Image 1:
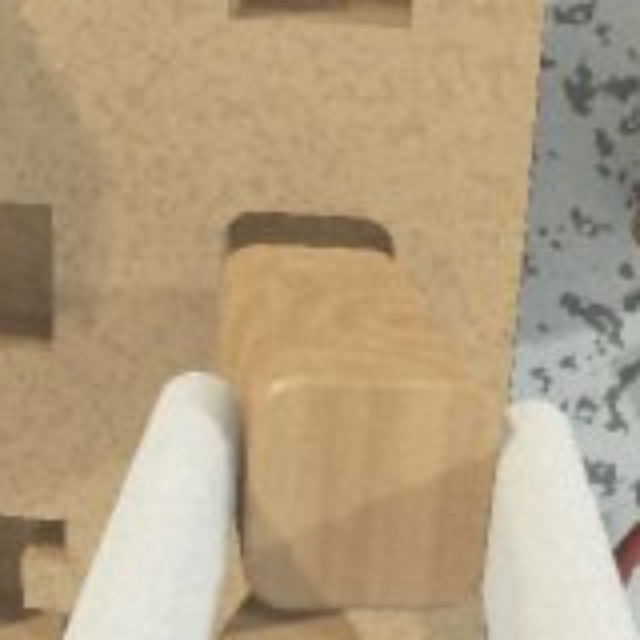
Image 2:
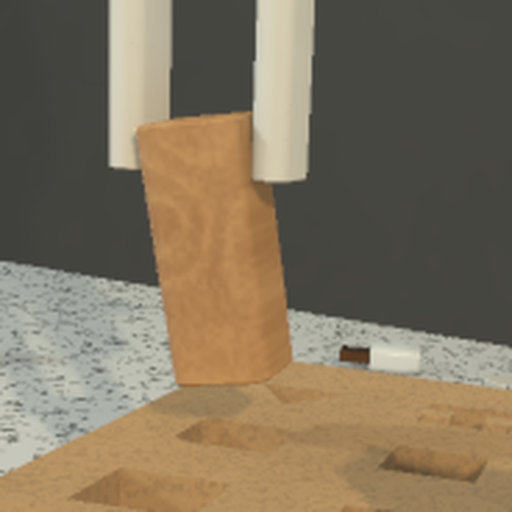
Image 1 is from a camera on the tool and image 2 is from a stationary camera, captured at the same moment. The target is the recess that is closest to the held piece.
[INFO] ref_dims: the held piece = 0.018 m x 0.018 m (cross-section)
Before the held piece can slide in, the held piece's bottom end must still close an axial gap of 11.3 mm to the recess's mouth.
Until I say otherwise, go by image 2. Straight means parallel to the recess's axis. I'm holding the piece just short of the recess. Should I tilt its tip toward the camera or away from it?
Toward the camera.
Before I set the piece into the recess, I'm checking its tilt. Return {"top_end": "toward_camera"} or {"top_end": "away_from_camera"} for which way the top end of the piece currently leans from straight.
{"top_end": "toward_camera"}
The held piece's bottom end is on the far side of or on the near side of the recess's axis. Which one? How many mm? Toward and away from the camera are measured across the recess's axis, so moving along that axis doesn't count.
0.2 mm to the far side
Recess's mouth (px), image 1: [305, 297]
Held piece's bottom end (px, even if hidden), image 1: [307, 333]
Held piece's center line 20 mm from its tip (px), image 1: [332, 395]
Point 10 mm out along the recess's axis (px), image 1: [298, 328]
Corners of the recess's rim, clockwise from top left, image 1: [222, 208], [397, 219], [386, 382], [218, 370]
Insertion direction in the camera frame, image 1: [0.01, -0.28, 0.96]
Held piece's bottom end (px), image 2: [235, 372]
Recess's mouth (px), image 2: [237, 434]
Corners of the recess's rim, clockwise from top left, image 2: [169, 438], [206, 417], [301, 430], [270, 454]
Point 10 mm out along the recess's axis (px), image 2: [240, 380]
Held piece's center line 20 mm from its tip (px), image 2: [219, 261]
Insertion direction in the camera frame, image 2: [-0.09, 0.95, 0.30]
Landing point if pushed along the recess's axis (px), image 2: [232, 434]
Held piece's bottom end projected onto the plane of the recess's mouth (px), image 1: [314, 297]
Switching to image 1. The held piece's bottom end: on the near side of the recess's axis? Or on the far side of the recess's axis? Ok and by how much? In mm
0.2 mm to the near side
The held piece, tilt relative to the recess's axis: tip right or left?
Left
